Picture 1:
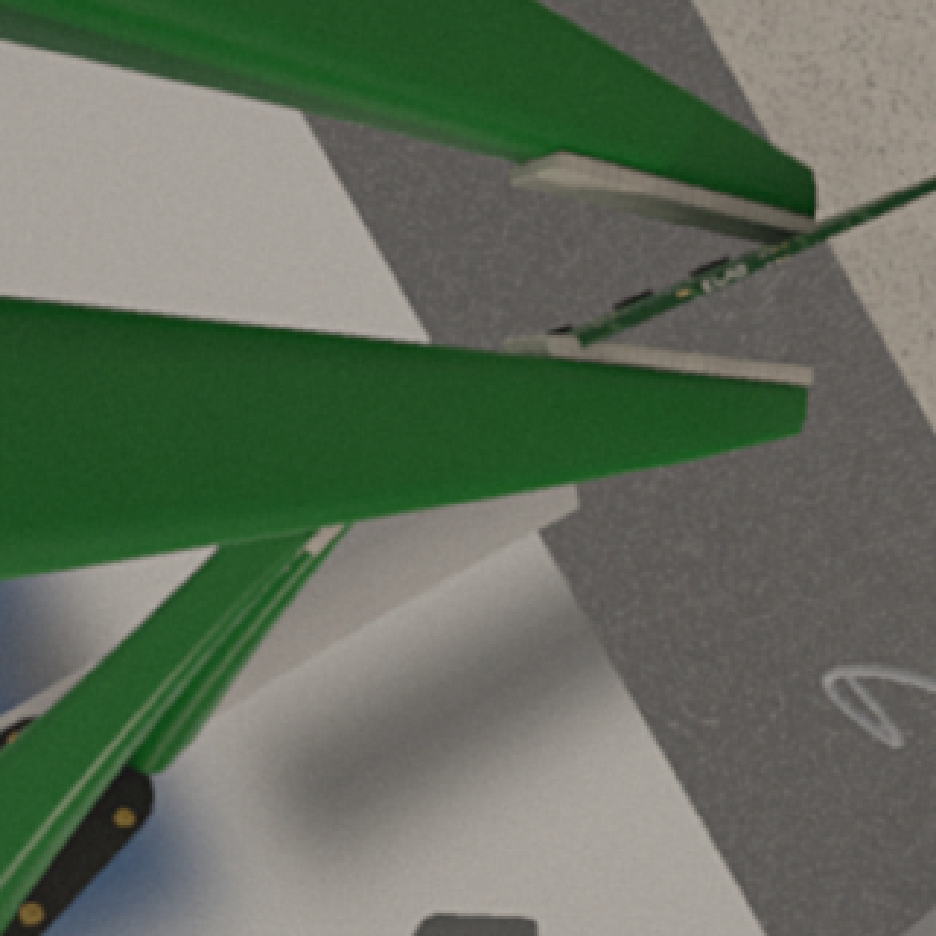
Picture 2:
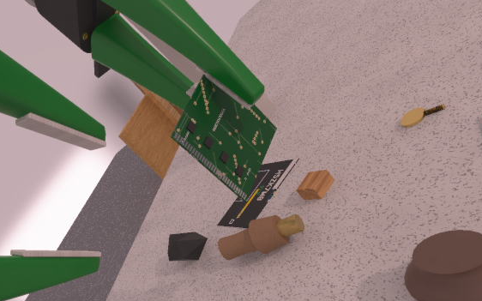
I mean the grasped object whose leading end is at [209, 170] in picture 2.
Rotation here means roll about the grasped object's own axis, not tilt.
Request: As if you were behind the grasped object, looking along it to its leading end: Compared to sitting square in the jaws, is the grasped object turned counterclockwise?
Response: yes

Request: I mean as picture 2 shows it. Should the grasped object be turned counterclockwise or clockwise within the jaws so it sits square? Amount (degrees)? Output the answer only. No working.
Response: 27.9° counterclockwise

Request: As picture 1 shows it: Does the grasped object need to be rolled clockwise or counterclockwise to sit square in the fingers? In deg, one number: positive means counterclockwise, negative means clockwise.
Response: -27.9

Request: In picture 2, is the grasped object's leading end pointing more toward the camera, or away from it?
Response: toward

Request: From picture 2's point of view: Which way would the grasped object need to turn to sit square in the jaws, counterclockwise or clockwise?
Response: counterclockwise
